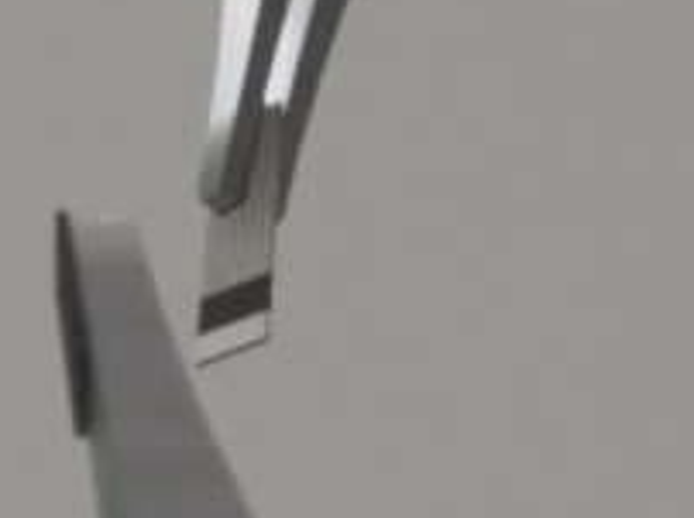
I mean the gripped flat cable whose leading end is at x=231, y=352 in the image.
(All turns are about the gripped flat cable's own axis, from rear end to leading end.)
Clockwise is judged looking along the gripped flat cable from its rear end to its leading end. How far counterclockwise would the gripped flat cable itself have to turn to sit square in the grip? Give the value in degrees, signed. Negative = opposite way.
-16
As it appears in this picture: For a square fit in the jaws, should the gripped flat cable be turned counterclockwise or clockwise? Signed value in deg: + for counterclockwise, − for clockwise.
16
